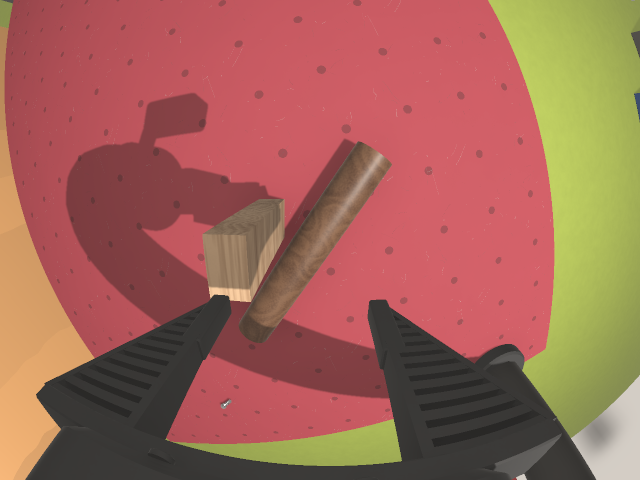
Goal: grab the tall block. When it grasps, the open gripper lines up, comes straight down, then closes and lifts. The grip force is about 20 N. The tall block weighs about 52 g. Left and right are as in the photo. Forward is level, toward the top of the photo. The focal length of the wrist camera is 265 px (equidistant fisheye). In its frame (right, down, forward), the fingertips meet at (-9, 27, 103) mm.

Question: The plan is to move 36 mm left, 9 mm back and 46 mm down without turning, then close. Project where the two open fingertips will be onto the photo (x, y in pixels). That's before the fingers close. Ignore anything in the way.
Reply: (202, 276) and (291, 280)

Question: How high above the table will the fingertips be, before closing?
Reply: 90 mm

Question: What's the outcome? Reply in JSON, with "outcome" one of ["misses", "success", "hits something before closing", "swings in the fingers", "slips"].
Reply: {"outcome": "success"}

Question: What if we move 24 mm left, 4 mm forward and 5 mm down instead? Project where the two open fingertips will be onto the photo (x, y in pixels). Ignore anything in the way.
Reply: (184, 287) and (308, 294)

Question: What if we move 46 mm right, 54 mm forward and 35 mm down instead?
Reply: (340, 165) and (450, 172)

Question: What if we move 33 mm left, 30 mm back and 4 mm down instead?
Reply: (184, 346) and (290, 357)

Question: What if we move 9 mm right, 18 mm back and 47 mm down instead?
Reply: (274, 291) and (369, 292)

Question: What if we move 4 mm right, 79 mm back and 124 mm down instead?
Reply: (288, 309) and (347, 311)

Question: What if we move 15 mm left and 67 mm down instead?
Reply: (241, 251) and (327, 252)

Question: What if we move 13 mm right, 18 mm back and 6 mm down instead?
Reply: (267, 331) and (390, 333)
